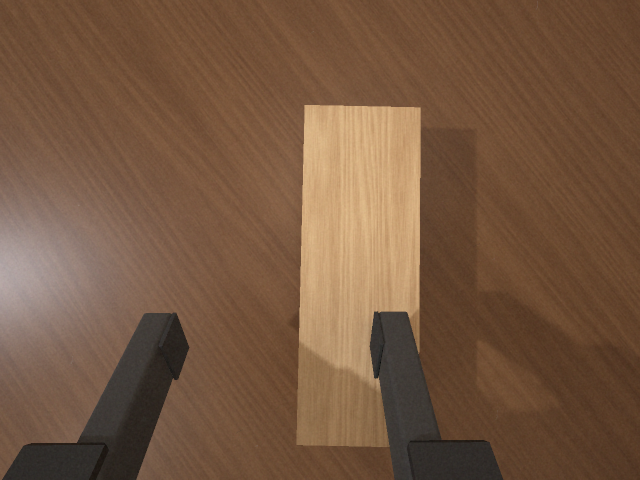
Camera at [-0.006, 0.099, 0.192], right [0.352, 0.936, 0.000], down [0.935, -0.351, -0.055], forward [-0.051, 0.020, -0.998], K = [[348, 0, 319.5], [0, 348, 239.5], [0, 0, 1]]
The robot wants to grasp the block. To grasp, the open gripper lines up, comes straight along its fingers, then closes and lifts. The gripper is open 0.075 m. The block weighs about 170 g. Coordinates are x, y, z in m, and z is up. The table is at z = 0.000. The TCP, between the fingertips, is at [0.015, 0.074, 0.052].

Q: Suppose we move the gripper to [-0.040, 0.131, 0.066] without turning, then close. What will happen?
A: The fingers miss it, and close on air.

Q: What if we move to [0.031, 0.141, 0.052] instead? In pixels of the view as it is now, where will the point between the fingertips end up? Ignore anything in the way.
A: [448, 308]

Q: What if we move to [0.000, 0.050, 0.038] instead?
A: [218, 311]
